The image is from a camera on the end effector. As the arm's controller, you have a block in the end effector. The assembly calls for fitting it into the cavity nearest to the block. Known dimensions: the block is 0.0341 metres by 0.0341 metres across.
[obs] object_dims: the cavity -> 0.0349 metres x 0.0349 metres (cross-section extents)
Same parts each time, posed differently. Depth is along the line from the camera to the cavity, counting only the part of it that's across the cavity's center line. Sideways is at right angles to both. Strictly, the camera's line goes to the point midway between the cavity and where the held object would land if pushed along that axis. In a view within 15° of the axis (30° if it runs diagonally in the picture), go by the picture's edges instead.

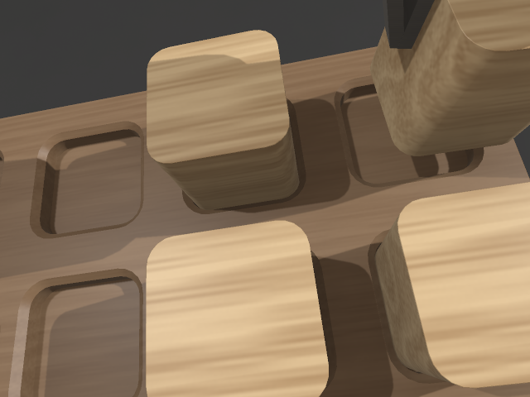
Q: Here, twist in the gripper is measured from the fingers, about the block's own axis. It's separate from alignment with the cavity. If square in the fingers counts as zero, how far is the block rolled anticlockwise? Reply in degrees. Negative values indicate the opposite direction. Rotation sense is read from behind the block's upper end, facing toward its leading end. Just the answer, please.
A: 9
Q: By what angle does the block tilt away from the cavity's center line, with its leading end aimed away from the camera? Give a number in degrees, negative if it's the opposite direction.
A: -5
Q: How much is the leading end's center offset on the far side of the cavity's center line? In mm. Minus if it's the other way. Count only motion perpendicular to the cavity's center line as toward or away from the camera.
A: 4.9
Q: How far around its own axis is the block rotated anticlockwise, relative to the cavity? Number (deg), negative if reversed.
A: 2
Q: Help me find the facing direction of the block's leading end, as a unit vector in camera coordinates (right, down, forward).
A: [0.00, 0.37, 0.93]

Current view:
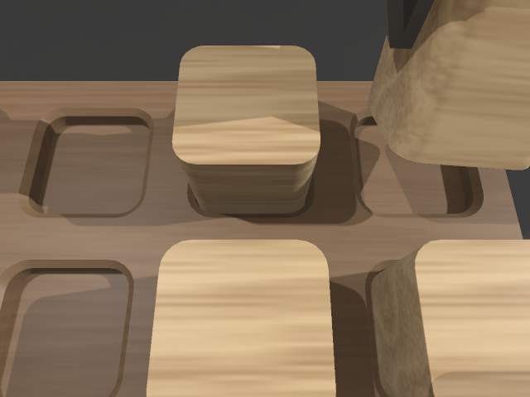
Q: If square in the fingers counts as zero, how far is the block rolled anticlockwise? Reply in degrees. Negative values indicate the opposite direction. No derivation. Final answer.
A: 2
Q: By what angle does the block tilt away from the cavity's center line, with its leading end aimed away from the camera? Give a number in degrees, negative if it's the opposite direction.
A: -27
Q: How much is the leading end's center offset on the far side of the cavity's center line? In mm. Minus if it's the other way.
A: -2.5
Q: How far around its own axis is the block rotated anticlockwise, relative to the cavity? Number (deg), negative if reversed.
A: 0
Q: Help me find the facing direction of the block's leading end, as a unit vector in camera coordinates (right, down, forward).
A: [-0.10, 0.78, 0.62]

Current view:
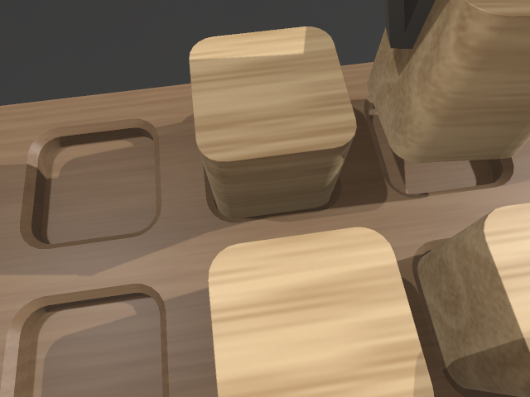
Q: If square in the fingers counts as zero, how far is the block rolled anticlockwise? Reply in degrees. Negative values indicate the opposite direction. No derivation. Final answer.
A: 6
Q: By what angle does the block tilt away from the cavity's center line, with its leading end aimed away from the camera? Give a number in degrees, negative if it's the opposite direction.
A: -11
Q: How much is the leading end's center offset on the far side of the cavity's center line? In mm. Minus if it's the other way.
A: -3.5
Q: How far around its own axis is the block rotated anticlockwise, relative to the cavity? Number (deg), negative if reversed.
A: -3
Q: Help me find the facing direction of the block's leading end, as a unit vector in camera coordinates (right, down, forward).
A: [-0.05, 0.56, 0.83]
